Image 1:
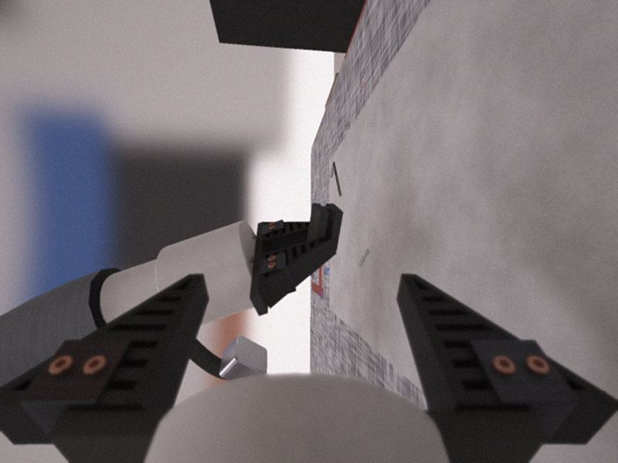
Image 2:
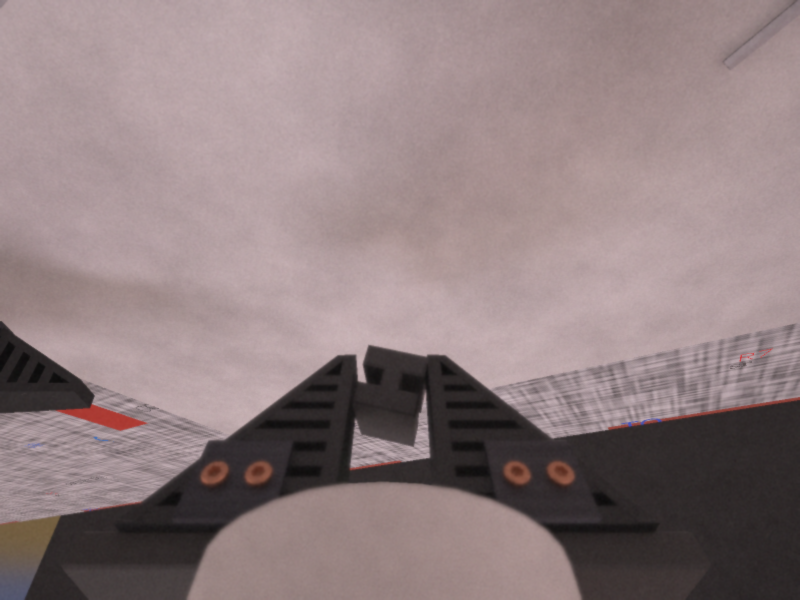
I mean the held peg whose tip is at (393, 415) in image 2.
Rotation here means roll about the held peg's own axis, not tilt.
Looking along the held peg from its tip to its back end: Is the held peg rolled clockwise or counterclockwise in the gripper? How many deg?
counterclockwise, 13 deg
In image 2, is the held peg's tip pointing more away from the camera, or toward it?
away
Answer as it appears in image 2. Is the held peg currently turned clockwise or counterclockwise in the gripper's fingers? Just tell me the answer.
clockwise
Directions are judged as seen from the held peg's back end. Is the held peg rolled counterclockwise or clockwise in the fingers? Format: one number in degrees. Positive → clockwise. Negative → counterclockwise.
13
